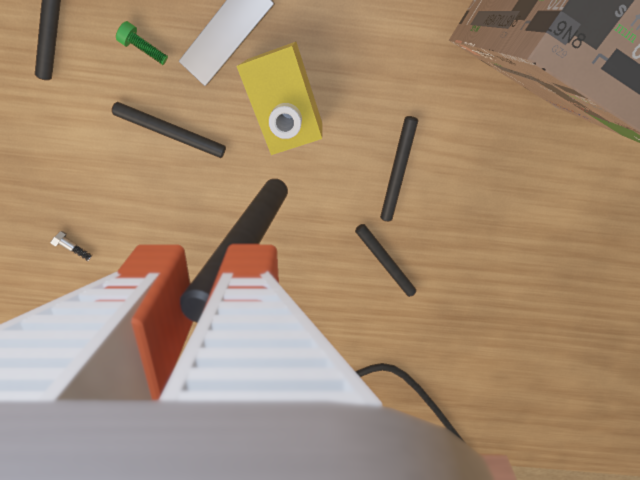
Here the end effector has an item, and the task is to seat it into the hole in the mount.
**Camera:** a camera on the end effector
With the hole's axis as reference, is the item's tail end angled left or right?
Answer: left

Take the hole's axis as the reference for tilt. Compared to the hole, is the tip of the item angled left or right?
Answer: Right.

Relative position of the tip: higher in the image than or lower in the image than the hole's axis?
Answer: lower

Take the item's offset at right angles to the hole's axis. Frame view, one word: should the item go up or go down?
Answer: up

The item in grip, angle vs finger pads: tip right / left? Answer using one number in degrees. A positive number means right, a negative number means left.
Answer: 8
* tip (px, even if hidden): [276, 189]
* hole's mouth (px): [284, 122]
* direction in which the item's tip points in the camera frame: [0.15, -0.46, 0.87]

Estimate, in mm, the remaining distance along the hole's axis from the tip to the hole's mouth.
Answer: Unclear from nearly end-on: about 68 to 90 mm. A look from the side would settle it.
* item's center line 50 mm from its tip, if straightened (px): [253, 274]
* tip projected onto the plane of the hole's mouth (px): [292, 130]
